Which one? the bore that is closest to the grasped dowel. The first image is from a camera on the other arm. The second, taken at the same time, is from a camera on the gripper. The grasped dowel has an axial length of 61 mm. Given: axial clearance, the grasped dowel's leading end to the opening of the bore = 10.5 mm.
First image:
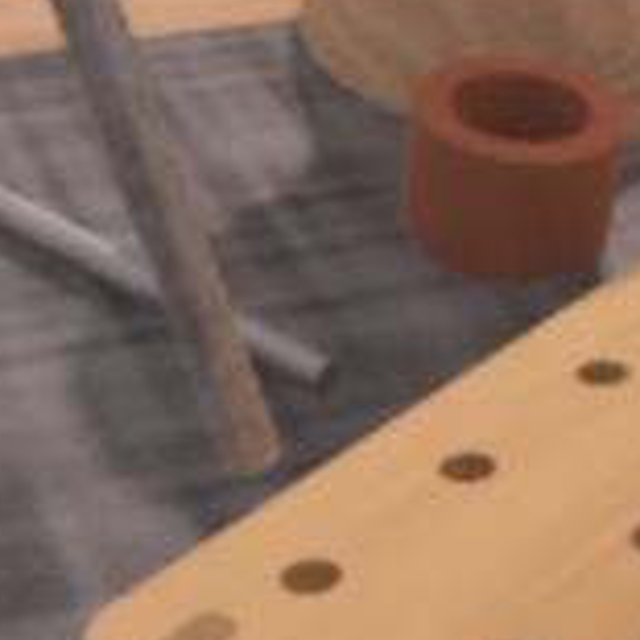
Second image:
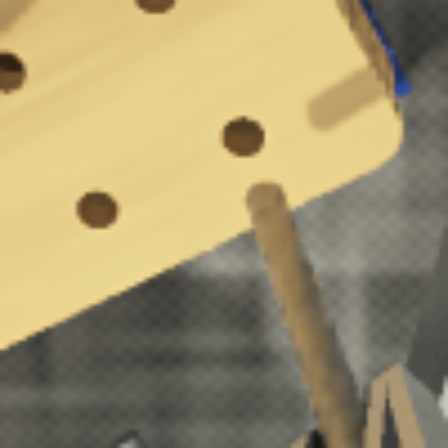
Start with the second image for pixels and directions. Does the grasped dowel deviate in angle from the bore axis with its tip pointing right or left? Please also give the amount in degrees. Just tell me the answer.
left, 10 degrees
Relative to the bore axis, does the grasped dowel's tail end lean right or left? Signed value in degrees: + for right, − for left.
10
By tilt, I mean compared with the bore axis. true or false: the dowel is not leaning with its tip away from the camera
true
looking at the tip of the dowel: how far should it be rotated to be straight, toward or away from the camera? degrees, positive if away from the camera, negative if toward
+2°
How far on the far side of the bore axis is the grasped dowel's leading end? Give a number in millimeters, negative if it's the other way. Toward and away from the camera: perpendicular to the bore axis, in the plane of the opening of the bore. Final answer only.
2.8
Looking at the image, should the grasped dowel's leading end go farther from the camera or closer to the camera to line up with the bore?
closer
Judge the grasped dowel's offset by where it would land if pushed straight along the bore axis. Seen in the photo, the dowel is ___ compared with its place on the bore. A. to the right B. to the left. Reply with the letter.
A
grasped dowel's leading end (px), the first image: (253, 457)
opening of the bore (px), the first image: (310, 576)
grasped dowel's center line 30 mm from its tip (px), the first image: (124, 109)
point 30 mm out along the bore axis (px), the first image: (266, 236)
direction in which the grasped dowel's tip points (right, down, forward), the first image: [0.28, 0.80, 0.53]
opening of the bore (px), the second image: (243, 137)
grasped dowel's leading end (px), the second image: (264, 198)
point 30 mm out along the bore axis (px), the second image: (236, 258)
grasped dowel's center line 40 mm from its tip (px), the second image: (338, 407)
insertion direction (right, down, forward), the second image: [-0.05, -0.48, 0.87]
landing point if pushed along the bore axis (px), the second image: (265, 160)
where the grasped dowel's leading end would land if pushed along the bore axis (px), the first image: (269, 567)
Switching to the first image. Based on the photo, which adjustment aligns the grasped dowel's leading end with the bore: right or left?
right
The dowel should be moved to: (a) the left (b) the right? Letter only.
b
